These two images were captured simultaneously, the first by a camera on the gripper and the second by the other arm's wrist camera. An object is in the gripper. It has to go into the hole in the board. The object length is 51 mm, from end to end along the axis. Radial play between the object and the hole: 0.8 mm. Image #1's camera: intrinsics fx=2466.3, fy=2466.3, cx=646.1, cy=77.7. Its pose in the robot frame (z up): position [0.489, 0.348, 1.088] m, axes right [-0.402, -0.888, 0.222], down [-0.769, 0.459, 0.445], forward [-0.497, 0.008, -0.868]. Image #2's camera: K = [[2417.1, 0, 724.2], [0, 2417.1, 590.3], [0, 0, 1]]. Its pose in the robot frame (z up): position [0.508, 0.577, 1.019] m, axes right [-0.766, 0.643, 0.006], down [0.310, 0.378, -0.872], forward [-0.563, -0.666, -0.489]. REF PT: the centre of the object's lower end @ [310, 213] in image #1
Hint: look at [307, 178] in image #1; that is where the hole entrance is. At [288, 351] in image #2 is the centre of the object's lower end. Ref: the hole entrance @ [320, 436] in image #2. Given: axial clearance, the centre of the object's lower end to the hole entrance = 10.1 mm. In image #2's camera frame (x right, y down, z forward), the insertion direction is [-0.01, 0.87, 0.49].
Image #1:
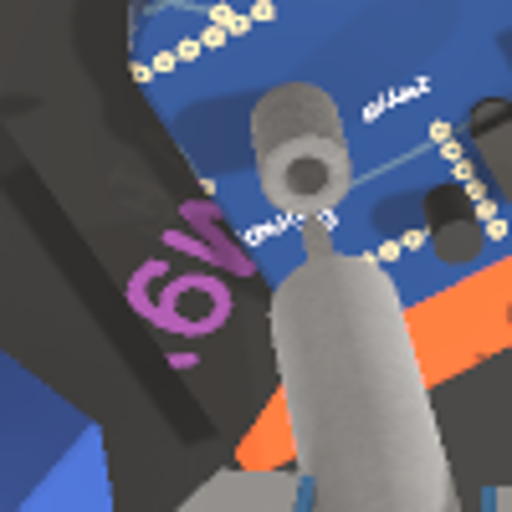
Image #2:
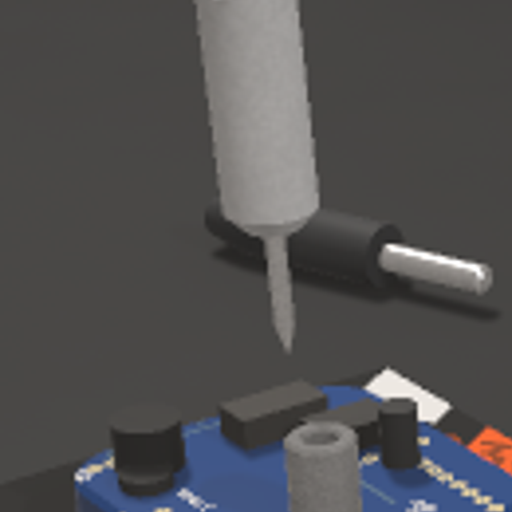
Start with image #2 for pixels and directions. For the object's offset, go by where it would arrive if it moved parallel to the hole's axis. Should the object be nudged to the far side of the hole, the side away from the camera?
Yes

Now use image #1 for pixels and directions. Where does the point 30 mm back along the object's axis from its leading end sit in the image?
[362, 422]

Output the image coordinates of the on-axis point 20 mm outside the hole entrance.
[334, 307]

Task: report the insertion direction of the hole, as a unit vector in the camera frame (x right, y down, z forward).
[-0.22, -0.44, 0.87]

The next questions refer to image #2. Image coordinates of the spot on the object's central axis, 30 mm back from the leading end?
[253, 59]

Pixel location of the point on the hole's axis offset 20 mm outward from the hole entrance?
[305, 254]

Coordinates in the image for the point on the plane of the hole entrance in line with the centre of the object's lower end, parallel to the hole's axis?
[296, 441]

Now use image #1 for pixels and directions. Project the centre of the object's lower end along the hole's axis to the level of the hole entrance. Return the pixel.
[297, 152]
